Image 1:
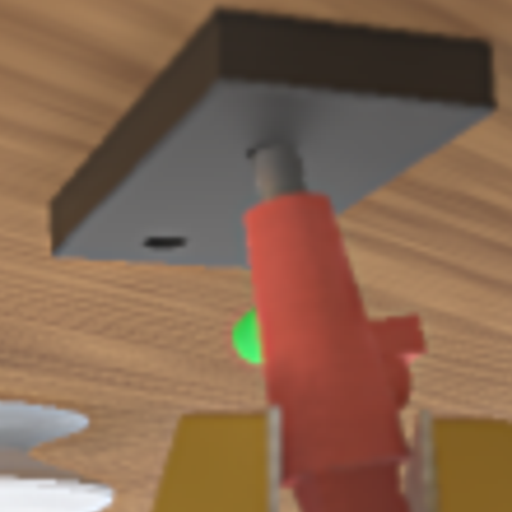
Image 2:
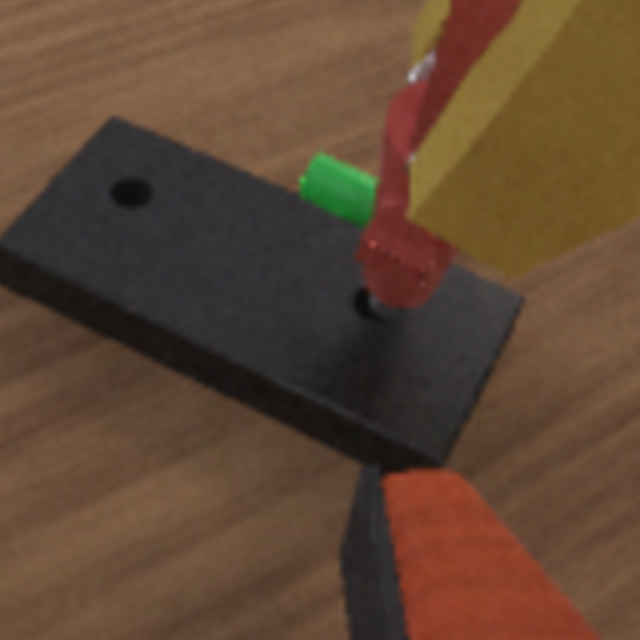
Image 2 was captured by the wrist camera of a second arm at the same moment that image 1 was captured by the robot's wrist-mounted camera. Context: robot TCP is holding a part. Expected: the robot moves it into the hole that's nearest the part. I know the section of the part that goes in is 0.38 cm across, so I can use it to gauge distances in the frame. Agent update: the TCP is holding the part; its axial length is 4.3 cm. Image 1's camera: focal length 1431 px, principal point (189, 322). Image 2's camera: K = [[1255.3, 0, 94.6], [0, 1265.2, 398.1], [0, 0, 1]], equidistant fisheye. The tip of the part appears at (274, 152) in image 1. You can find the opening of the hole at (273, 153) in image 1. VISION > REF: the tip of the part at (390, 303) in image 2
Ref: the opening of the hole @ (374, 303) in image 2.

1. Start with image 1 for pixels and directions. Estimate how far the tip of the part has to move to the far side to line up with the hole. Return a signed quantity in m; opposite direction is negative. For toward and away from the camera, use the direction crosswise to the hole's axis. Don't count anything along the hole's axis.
+0.0014
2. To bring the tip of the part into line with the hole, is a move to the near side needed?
No
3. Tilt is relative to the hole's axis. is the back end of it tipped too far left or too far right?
right
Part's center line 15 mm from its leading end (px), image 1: (315, 338)
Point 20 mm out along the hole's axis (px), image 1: (285, 405)
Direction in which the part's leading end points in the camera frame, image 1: [-0.19, -0.95, 0.24]
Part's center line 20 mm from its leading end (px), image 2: (436, 171)
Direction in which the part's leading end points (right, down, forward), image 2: [0.01, 0.45, 0.89]
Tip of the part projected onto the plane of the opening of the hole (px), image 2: (389, 306)
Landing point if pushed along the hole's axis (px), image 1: (274, 147)
